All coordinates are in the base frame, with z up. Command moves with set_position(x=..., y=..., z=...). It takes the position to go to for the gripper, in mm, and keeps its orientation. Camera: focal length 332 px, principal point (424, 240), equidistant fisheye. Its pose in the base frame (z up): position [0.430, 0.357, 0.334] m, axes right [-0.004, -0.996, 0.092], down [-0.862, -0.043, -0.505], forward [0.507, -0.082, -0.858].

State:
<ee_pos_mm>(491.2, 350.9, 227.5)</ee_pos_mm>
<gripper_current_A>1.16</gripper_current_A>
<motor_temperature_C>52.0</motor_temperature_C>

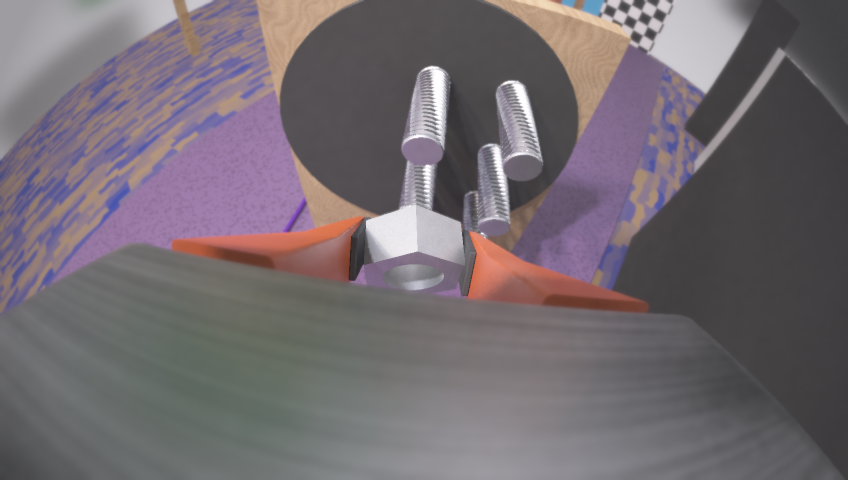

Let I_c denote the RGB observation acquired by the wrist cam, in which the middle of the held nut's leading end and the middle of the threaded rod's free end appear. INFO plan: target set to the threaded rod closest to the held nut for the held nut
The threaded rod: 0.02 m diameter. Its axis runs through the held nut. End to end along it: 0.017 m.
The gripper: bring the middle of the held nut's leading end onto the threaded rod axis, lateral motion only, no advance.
set_position(x=491.3, y=351.7, z=224.0)

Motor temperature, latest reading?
52.0 C
